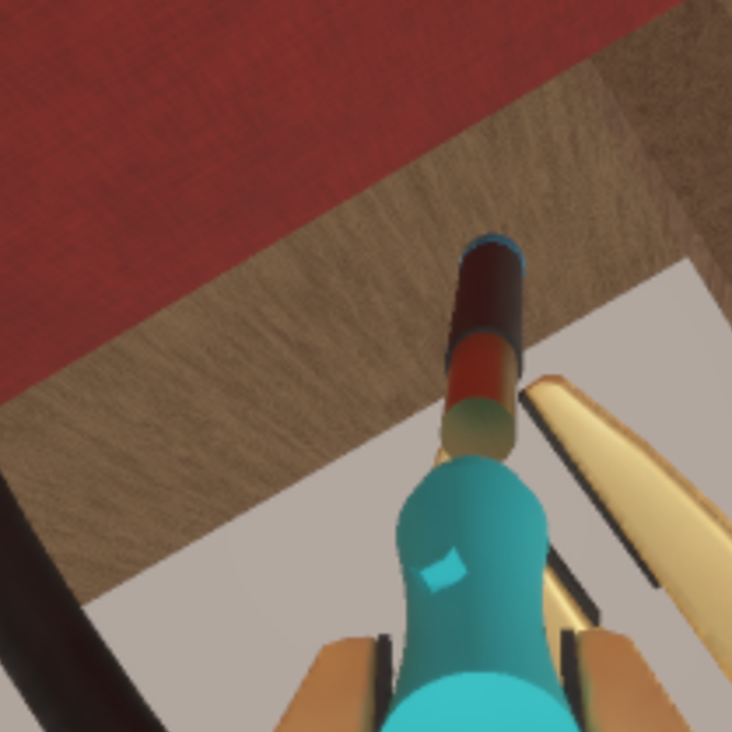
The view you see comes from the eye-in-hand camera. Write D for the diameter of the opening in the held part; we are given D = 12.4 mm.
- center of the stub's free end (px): x=478, y=433
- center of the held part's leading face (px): x=471, y=512
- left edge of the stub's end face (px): x=439, y=430
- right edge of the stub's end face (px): x=516, y=436
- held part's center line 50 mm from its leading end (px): x=476, y=673
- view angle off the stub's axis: 18°
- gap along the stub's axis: 28.7 mm
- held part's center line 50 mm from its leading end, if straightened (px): x=457, y=685
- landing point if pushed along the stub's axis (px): x=477, y=443

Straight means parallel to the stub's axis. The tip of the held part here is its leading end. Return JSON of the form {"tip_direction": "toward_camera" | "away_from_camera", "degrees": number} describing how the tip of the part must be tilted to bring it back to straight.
{"tip_direction": "toward_camera", "degrees": 2}

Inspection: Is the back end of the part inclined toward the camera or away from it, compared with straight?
The back end is inclined 2° toward the camera.

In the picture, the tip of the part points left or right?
left

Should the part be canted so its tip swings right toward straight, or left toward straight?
Right

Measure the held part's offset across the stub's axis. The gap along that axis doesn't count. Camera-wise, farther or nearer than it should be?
Farther

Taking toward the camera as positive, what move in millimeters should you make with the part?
1.6 mm
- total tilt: 3°
